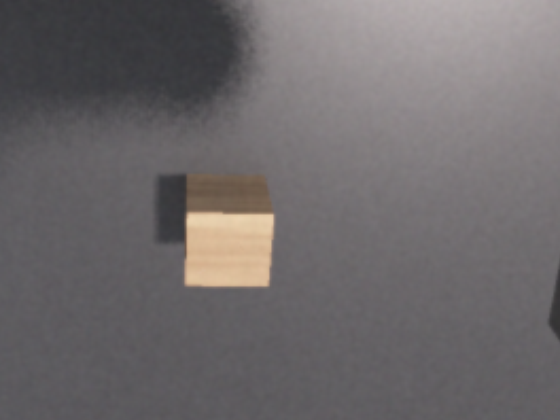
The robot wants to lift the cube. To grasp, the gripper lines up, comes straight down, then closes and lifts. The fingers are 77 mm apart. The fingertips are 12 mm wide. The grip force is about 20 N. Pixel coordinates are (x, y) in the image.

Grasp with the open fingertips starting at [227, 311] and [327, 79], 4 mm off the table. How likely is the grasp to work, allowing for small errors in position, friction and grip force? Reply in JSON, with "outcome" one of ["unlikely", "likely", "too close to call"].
{"outcome": "too close to call"}
